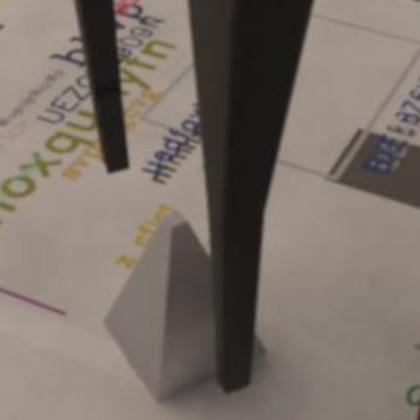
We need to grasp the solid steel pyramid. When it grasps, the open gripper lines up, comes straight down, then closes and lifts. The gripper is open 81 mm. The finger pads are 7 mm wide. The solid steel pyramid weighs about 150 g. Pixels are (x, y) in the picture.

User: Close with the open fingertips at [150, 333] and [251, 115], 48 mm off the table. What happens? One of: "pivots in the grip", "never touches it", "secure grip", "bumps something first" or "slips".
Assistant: never touches it
